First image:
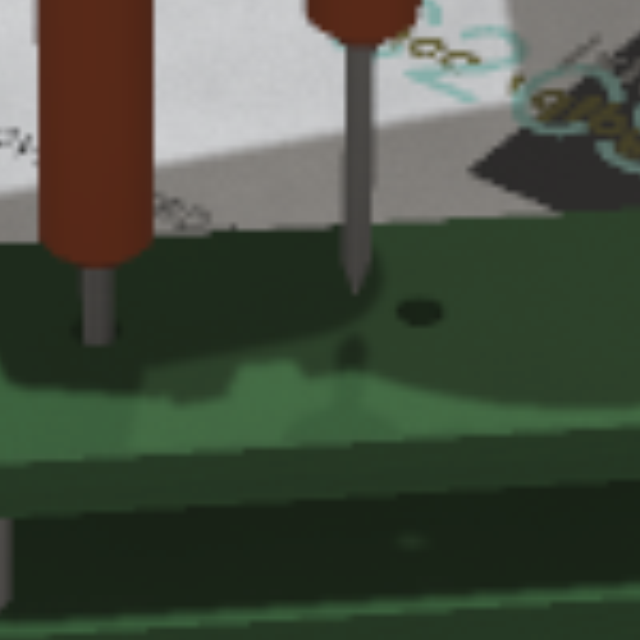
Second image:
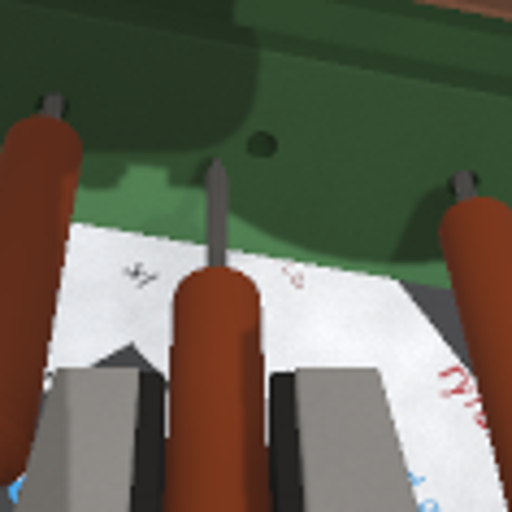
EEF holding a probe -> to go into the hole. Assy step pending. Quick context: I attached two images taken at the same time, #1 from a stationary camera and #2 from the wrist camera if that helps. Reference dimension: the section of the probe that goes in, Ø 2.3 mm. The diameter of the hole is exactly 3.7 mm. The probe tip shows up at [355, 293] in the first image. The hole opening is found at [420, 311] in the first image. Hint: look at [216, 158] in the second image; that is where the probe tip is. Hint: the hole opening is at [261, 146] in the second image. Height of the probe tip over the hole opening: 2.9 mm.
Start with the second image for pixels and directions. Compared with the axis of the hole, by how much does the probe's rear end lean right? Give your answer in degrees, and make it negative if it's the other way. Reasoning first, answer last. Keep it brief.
Tip at [216, 158]
50 mm back along its center line: [216, 475]
If it were straight, that would be at [215, 476]
The difference has a component of 1.1 px right
At about 11.76 px/mm, that's 1.1 / 11.76 = 0.1 mm
Its rear end leans asin(0.1 / 50) = 0° that way
So: 0

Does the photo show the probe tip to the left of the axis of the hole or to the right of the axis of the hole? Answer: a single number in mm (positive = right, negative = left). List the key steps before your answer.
Tip at [216, 158], hole at [261, 146]
Gap along the axis ≈ 2.9 mm
Pushed straight in, it lands at [216, 146]
Its miss has a component of 44.6 px left
Scale that way ≈ 8.29 px/mm
Offset = 44.6 / 8.29 = 5.4 mm
So: -5.4

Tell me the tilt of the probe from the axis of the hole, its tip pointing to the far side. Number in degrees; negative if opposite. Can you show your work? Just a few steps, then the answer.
Tip at [216, 158]
50 mm back along its center line: [216, 475]
If it were straight, that would be at [215, 476]
The difference has a component of 1.1 px to the near side
At about 8.69 px/mm, that's 1.1 / 8.69 = 0.1 mm
Its rear end leans asin(0.1 / 50) = 0° that way
So: 0

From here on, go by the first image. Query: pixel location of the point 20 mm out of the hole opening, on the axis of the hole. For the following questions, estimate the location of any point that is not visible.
[425, 101]

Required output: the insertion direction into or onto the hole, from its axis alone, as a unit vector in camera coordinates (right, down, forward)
[-0.06, 0.79, 0.61]

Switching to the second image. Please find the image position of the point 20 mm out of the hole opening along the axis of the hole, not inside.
[266, 245]

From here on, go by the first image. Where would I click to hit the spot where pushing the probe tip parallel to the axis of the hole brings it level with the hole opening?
[355, 322]

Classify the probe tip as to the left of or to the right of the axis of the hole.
Left
